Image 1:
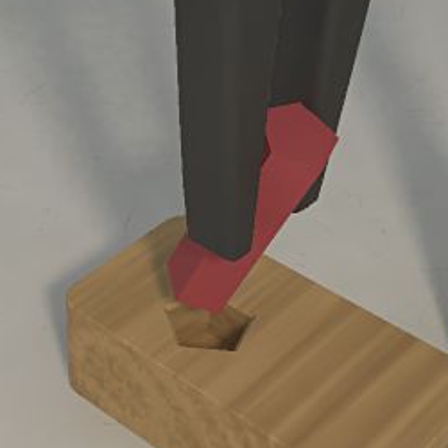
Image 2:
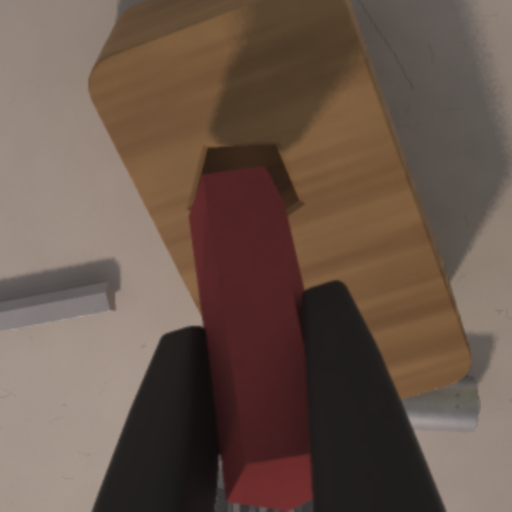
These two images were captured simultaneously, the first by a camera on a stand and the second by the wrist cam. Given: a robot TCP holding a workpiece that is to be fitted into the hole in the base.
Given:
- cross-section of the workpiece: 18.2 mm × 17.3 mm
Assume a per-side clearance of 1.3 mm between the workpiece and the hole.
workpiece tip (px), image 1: [200, 283]
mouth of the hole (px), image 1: [209, 320]
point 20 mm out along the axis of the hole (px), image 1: [214, 260]
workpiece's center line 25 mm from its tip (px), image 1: [240, 222]
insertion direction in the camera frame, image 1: [0.01, 0.72, 0.69]
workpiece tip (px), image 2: [235, 199]
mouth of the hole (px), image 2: [244, 189]
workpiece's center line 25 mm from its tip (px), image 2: [256, 309]
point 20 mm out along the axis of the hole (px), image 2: [241, 242]
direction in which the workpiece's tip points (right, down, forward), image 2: [-0.15, -0.71, 0.69]
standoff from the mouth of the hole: 10.4 mm
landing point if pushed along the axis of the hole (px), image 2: [238, 173]
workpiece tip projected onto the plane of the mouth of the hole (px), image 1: [197, 313]

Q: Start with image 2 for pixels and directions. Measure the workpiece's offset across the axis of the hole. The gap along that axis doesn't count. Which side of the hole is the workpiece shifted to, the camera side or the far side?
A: The camera side, 3.4 mm.

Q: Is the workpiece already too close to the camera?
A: Yes

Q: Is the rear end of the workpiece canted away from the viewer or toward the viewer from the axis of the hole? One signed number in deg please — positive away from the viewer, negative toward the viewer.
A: 19

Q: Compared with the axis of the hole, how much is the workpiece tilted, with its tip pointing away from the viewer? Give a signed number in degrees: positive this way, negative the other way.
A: -19

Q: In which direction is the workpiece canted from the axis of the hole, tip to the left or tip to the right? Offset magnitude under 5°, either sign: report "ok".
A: left

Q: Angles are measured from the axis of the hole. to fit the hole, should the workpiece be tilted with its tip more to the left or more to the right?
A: right

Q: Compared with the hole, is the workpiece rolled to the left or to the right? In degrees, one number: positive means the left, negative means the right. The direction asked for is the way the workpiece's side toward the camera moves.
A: 0

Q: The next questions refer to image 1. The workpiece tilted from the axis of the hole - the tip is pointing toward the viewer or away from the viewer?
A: away

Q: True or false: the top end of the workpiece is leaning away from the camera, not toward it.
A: False
